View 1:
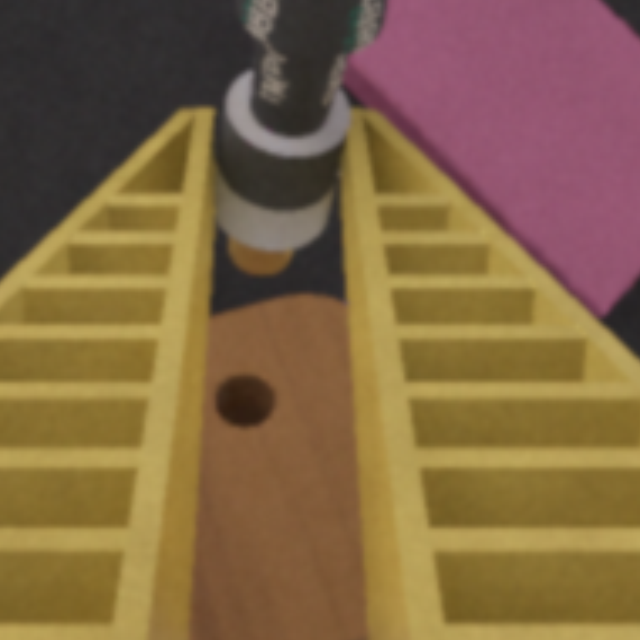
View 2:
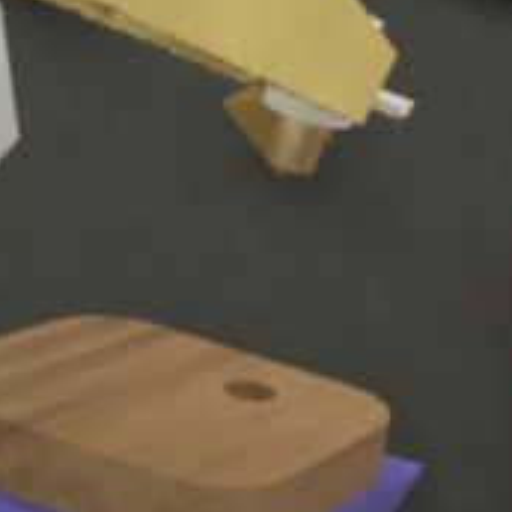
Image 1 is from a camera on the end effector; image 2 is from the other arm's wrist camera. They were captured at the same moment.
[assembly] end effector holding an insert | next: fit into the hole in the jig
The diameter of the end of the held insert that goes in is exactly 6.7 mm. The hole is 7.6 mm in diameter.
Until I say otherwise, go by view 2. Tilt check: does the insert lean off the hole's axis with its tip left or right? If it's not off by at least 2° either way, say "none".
left
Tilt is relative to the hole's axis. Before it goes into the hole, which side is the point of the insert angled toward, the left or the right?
It's angled toward the left.
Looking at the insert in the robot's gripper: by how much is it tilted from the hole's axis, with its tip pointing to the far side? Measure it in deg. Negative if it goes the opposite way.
4
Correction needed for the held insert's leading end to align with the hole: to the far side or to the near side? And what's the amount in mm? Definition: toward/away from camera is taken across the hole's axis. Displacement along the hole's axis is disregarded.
far side, 2.6 mm
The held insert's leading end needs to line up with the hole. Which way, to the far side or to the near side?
far side
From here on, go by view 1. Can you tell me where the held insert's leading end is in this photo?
[259, 251]
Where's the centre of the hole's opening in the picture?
[245, 399]
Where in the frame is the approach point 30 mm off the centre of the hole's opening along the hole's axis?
[241, 255]
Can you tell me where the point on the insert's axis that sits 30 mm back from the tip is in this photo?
[301, 50]
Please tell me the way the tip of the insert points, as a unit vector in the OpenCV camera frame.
[-0.14, 0.71, 0.69]
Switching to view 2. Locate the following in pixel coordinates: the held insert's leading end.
[290, 165]
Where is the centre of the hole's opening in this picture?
[250, 390]
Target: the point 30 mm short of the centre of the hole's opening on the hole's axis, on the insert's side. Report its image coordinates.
[286, 182]
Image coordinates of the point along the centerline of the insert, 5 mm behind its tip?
[301, 130]
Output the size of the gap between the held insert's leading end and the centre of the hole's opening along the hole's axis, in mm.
33.0 mm
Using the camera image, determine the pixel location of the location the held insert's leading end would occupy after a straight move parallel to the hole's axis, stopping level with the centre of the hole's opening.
[251, 397]
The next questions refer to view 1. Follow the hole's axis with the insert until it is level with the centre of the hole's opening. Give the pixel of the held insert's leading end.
[261, 410]
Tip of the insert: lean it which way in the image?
Right
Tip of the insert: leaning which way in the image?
Left
